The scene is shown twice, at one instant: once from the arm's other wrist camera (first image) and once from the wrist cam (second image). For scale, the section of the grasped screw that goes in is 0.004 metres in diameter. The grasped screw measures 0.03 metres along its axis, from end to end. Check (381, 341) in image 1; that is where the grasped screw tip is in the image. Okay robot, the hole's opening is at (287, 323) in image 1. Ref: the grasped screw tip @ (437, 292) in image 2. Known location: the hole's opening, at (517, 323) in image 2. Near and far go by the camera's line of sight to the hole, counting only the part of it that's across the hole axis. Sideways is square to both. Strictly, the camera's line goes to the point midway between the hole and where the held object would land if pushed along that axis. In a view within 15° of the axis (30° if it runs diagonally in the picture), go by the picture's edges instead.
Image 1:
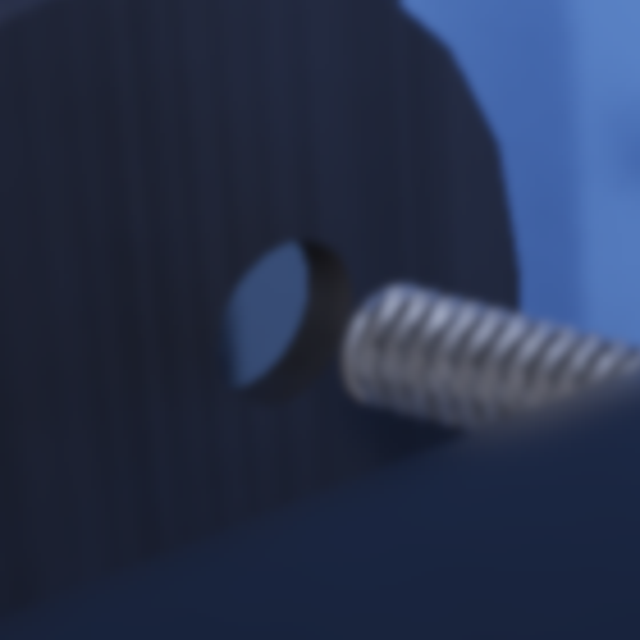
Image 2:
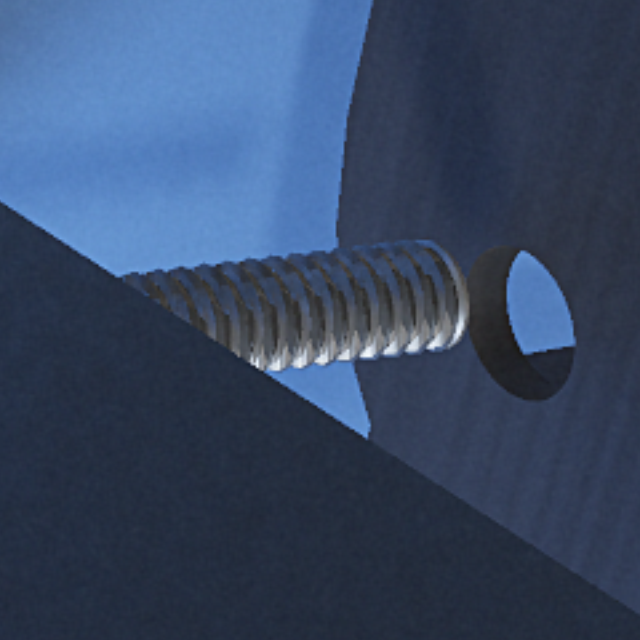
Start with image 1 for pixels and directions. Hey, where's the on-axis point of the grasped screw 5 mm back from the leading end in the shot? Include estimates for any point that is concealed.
(510, 375)
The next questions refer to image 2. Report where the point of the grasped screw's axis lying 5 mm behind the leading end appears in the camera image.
(315, 308)
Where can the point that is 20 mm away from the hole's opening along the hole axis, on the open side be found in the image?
(13, 409)
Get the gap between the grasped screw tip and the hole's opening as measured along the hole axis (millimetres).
2.4
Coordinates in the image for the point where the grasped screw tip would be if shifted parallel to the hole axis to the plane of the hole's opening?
(493, 283)
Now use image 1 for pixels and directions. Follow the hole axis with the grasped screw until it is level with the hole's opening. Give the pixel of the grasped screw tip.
(324, 323)
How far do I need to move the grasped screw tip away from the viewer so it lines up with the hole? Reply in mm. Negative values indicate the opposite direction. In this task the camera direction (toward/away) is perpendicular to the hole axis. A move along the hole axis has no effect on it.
-1.6
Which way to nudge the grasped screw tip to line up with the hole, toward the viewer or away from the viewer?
toward
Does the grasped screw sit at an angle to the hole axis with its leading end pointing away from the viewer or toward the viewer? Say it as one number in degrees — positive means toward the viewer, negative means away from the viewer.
2
